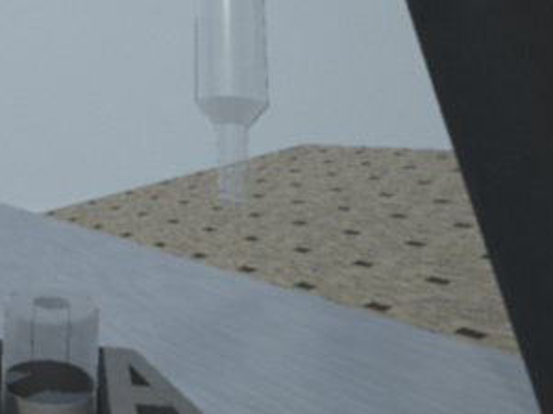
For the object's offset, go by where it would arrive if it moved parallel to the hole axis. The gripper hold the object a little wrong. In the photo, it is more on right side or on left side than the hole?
Right side

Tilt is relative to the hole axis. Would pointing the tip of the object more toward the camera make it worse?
Yes

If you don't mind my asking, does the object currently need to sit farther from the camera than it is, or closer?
farther

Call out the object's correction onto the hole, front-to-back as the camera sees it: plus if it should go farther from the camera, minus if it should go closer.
+6 mm

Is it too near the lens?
Yes
